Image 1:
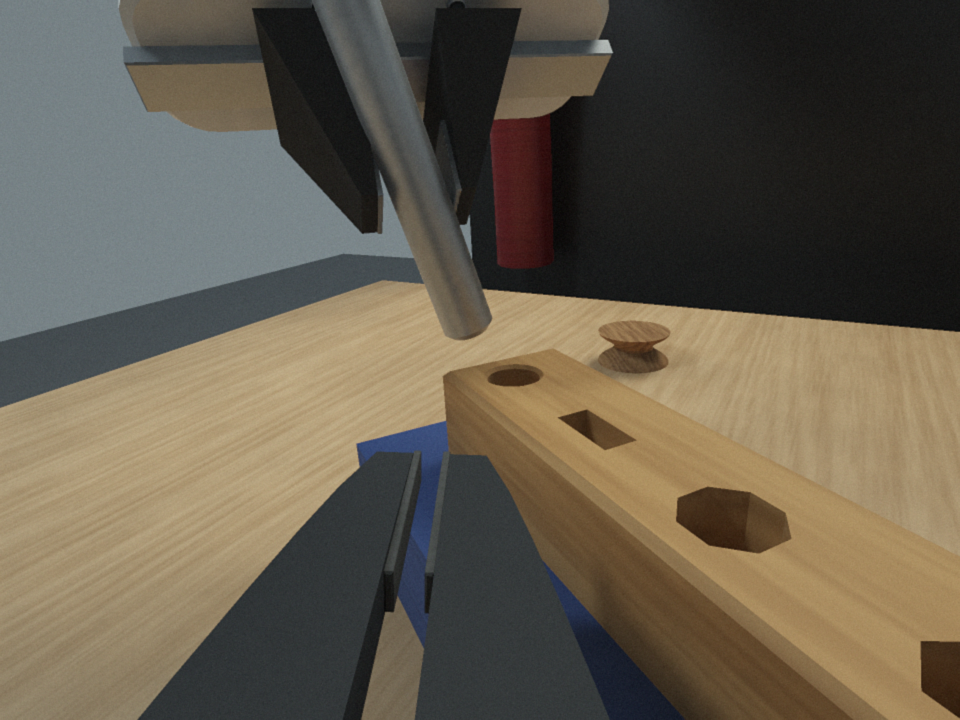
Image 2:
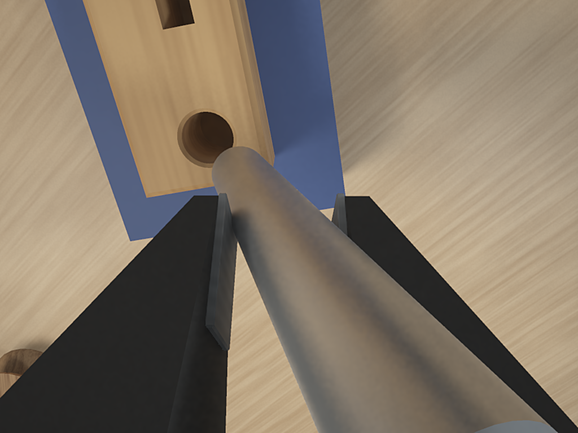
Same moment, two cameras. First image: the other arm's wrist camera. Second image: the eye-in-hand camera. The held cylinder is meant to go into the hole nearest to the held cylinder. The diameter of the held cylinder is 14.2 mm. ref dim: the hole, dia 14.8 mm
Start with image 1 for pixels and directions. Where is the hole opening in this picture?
[513, 374]
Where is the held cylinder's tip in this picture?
[470, 331]
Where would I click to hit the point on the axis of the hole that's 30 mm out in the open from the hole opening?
[509, 269]
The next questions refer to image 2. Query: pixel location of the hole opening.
[207, 138]
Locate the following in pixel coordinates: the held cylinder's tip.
[238, 172]
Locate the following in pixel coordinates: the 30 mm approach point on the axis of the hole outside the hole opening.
[179, 164]
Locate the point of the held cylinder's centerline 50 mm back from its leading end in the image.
[296, 254]
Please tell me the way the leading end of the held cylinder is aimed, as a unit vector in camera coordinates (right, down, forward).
[-0.28, -0.34, 0.90]
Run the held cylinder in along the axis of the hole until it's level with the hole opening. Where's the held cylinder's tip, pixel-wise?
[243, 161]
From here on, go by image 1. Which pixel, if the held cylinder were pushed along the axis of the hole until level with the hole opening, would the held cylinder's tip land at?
[473, 372]
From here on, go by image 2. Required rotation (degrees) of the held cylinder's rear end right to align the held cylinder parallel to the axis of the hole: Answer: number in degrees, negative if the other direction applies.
-17
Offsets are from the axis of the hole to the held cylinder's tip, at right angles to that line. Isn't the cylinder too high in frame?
No
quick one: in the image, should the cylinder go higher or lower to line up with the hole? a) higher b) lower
a
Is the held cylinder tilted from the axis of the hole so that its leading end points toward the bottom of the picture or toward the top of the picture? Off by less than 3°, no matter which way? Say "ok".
ok
